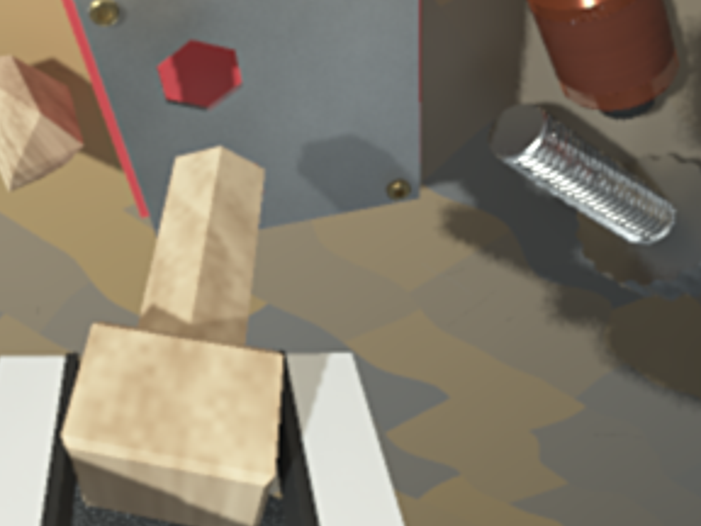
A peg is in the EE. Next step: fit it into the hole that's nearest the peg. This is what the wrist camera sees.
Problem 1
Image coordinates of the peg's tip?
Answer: (218, 179)
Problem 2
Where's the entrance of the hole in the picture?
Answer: (200, 76)
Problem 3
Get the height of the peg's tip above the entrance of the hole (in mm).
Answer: 31.8 mm
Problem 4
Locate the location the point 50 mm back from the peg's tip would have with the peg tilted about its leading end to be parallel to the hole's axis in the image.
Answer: (261, 445)
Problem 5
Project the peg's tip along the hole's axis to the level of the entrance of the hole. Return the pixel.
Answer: (203, 80)
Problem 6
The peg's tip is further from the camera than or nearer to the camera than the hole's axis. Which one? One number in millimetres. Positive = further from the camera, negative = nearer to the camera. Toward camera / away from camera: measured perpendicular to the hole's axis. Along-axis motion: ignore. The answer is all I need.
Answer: 1.1
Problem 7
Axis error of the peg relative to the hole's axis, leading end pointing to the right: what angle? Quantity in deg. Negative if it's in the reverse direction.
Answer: 14
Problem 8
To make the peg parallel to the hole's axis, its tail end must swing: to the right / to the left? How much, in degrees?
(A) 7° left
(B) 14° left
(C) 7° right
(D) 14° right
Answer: D
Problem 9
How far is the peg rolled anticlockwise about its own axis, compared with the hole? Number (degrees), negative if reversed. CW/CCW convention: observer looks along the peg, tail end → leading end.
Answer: -13
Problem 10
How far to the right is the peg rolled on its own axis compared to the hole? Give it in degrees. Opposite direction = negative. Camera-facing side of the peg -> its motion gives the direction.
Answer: 13
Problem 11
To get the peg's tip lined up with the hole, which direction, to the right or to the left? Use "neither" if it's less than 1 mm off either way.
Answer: neither
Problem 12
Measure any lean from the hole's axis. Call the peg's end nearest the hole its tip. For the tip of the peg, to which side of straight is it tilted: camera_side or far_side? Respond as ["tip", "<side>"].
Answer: ["tip", "camera_side"]
